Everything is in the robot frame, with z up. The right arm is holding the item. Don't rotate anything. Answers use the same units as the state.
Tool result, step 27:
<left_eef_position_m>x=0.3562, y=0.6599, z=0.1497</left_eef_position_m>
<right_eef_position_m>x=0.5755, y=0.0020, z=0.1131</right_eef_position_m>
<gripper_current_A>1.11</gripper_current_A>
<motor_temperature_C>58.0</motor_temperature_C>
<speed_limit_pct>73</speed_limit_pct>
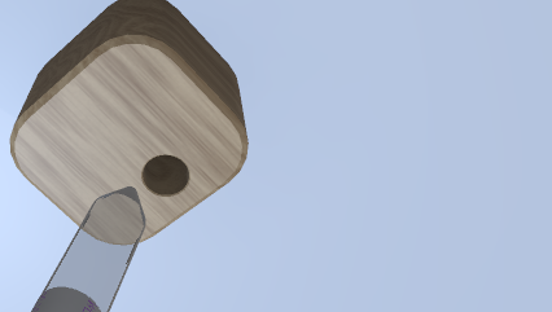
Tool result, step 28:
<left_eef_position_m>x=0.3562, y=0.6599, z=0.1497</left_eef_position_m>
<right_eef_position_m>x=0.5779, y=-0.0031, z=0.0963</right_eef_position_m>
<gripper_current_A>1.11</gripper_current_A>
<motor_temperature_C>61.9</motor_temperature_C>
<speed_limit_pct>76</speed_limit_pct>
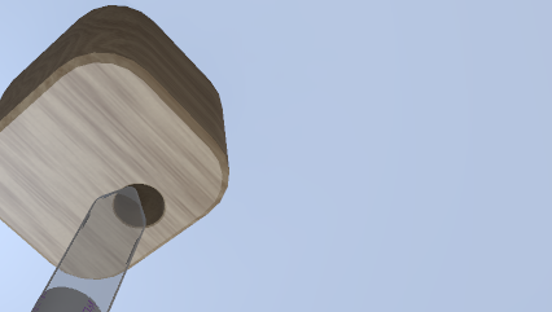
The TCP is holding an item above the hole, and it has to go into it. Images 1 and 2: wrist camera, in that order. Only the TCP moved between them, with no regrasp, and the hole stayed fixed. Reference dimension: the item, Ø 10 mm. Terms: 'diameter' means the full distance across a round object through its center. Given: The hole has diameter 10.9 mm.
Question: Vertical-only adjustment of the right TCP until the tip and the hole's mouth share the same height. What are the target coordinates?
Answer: x=0.5779, y=-0.0031, z=0.0796
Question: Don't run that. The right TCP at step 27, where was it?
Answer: x=0.5755, y=0.0020, z=0.1131
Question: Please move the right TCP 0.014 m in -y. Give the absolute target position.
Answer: x=0.5779, y=-0.0171, z=0.0963
